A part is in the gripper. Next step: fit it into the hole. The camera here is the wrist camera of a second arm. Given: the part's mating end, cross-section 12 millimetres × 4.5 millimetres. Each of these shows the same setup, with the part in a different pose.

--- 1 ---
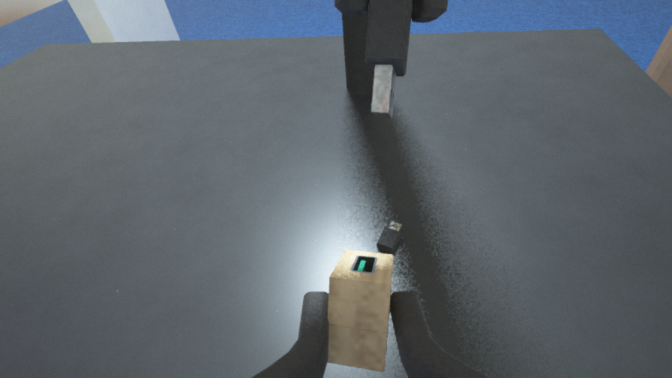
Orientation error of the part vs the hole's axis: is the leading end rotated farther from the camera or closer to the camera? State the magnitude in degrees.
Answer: 1° closer

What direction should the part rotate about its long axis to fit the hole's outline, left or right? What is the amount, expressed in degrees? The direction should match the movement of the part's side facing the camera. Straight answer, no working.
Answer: 3° right

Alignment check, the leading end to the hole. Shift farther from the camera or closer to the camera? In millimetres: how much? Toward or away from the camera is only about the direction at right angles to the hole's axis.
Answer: 1.7 mm closer

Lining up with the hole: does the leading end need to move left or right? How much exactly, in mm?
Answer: 2.3 mm left
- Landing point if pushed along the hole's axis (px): (372, 262)

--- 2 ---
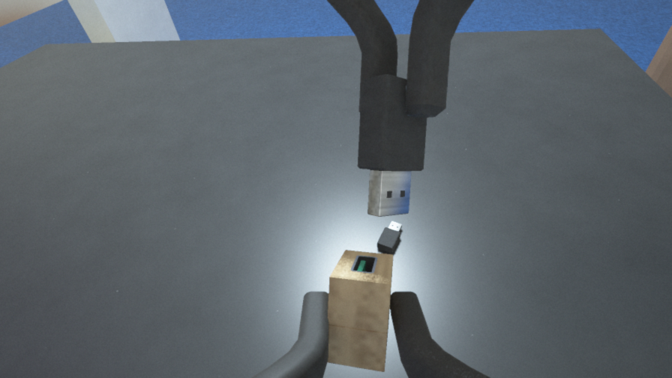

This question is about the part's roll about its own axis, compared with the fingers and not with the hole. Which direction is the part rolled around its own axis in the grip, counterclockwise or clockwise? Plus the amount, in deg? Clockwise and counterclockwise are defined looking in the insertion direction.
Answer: 0°

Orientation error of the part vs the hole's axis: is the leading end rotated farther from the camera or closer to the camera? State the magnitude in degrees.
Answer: 2° closer

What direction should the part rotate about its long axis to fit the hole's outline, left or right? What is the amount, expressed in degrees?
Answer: 40° right

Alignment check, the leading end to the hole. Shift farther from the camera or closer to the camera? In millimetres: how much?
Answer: 0.6 mm farther

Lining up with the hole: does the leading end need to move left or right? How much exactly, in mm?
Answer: 5.6 mm left
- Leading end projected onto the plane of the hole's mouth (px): (385, 266)

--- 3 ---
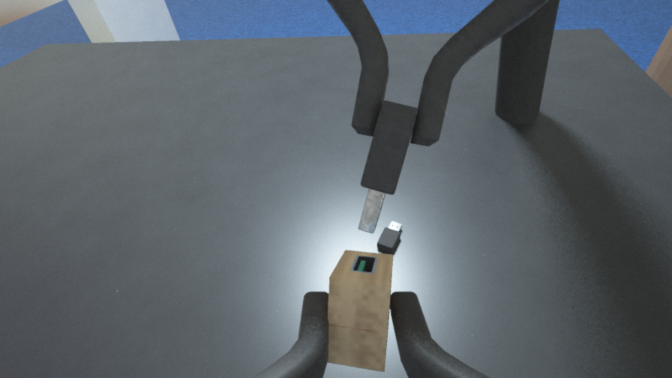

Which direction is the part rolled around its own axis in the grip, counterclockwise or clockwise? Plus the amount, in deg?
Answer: 0°

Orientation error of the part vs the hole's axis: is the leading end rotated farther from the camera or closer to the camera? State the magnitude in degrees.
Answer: 0°

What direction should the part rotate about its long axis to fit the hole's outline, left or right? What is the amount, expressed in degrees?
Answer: 0°

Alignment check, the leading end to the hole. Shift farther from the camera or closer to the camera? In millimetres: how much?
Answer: 4.7 mm closer

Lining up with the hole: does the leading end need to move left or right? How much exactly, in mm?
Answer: 0.2 mm left
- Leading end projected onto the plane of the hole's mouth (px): (365, 258)
